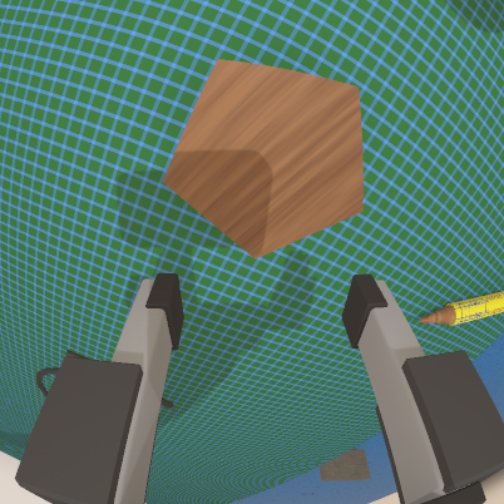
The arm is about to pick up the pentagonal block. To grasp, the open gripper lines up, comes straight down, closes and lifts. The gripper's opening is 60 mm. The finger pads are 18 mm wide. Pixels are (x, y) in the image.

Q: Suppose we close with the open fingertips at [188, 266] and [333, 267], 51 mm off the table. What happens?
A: The fingers miss it, and close on air.
